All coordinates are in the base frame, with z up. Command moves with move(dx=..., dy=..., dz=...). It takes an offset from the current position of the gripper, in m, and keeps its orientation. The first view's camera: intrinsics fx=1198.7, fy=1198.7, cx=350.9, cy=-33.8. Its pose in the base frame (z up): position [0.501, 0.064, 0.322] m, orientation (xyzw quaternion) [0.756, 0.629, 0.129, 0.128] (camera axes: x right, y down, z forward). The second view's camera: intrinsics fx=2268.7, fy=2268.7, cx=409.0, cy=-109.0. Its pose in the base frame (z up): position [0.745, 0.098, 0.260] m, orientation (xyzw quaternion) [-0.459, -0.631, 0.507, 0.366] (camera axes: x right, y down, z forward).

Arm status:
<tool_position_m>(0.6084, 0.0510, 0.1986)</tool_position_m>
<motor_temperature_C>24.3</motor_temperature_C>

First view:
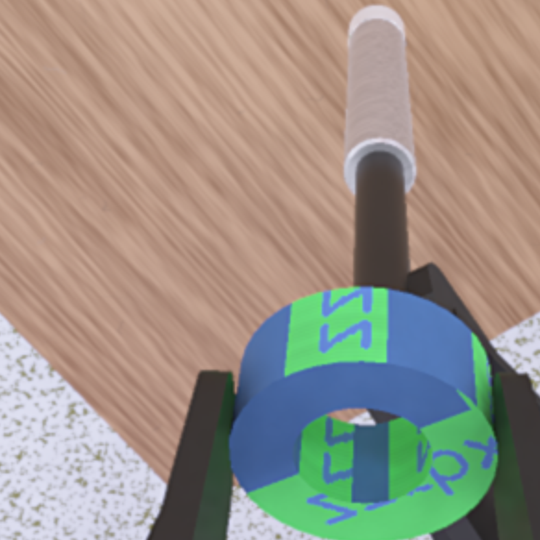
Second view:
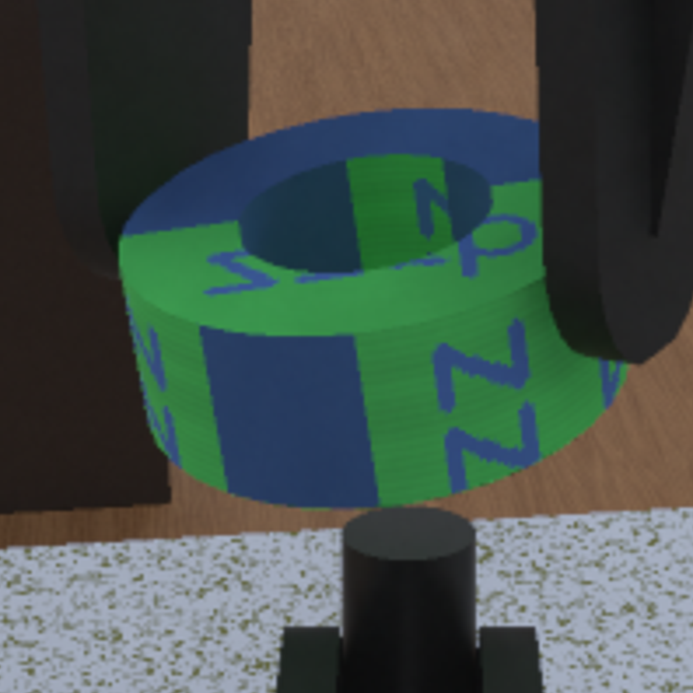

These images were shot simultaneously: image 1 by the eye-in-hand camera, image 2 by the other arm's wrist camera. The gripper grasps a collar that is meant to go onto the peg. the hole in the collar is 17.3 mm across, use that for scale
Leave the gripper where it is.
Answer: move(dx=0.0000, dy=0.0000, dz=0.0000)
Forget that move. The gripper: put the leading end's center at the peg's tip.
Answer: move(dx=0.0035, dy=0.0025, dz=-0.0097)
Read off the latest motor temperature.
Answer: 24.3 C
